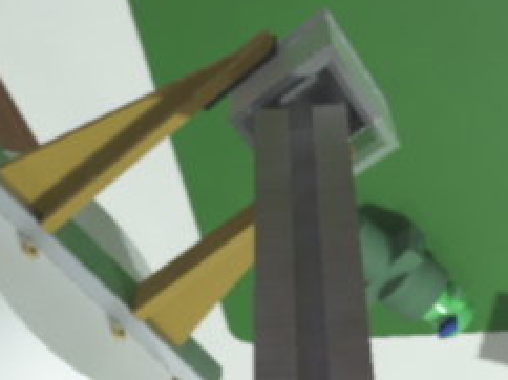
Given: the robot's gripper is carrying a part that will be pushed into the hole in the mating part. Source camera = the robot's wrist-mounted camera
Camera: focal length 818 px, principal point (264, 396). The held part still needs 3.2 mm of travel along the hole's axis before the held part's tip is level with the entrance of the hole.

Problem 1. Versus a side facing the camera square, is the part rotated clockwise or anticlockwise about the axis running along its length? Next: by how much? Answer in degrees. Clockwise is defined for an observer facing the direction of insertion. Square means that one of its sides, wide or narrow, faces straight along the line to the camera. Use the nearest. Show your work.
Across its tip, its midline runs from (258, 148) to (346, 142)
Square to the camera, that would run from (258, 148) to (346, 142)
So it's rolled about 0°
=> 0°

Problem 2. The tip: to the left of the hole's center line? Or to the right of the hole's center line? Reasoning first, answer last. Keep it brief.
Tip at (302, 145), hole at (314, 133)
Gap along the axis ≈ 3.2 mm
Pushed straight in, it lands at (301, 140)
Its miss has a component of 13.1 px to the left
Scale that way ≈ 4.36 px/mm
Offset = 13.1 / 4.36 = 3.0 mm
=> Left

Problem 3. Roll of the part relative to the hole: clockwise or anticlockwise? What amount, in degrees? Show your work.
Across its tip, its midline runs from (258, 148) to (346, 142)
Matched to the hole, that would run from (266, 166) to (339, 122)
So it's rolled about 32° clockwise
=> 32° clockwise

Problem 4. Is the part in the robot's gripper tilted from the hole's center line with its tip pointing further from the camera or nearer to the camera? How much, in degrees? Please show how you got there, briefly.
Tip at (302, 145)
50 mm back along its center line: (310, 309)
If it were straight, that would be at (308, 252)
The difference has a component of 61.8 px further from the camera
At about 4.66 px/mm, that's 61.8 / 4.66 = 13.3 mm
Its tail end leans asin(13.3 / 50) = 15° that way, so its tip points nearer to the camera
=> 15° nearer

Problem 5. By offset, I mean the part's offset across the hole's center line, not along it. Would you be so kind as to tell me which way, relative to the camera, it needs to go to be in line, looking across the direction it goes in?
Toward the camera
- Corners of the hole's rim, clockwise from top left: (251, 123), (326, 67), (377, 142), (303, 192)
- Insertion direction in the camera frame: [0.01, -0.62, 0.78]
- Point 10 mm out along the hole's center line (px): (316, 150)
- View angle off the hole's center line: 21°
